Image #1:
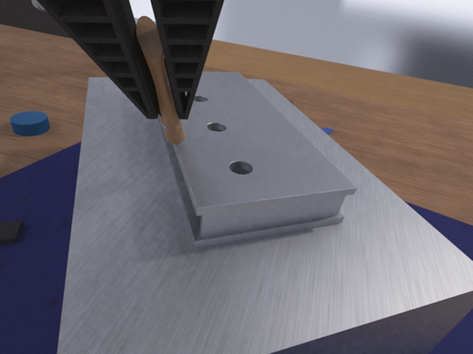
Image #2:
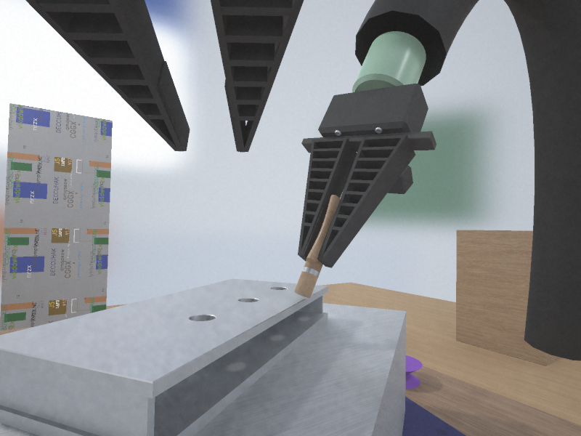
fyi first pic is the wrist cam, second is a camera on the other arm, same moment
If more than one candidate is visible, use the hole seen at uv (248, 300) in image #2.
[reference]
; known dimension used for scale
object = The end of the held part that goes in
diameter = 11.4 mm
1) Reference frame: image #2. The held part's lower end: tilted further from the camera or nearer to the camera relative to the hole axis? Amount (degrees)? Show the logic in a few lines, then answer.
If it were straight, the held part would be seen about 80° from end-on
It's seen about 98° from end-on
Its tail end leans 98 - 80 = 18° further from the camera, so its lower end points nearer to the camera
Final answer: 18° nearer
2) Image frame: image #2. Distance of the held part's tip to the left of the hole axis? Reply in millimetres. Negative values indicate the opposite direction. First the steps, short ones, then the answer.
Lower end at (302, 294), hole at (248, 300)
Gap along the axis ≈ 3.0 mm
Pushed straight in, it lands at (302, 299)
Its miss has a component of 53.4 px to the right
Scale that way ≈ 1.57 px/mm
Offset = 53.4 / 1.57 = 34.0 mm
Final answer: -34.0
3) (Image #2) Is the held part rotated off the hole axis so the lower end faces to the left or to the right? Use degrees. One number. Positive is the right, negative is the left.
-22
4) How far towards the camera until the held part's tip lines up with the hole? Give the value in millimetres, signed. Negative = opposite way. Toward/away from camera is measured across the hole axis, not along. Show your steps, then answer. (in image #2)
Image #2: lower end at (302, 294), hole at (248, 300)
Image #1: lower end at (175, 136), hole at (216, 126)
Let g be the gap along the axis, d the offset away from image #2's camera, and s the offset to the right in image #2
s ≈ 34.1 mm
In image #2 it looks 3.1 mm out along the axis: 0.98 g + 0.2 d - 0.01 s = 3.1
In image #1 it looks -23.4 mm across the axis (right is positive): 0.66 d - 0.75 s = -23.4
Solving: g = 2.8 mm, d = 3.3 mm
Final answer: 3.3
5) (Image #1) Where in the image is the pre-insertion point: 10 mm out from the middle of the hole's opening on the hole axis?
(217, 112)
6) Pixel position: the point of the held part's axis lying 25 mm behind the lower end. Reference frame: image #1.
(168, 108)
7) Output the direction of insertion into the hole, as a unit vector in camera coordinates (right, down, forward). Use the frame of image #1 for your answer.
[-0.12, 0.81, 0.57]
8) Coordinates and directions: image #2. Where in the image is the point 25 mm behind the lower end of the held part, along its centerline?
(315, 259)
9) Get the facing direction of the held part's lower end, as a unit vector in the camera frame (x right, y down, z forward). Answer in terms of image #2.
[-0.37, 0.87, -0.31]
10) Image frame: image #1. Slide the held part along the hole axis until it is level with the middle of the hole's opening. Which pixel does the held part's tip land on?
(175, 141)
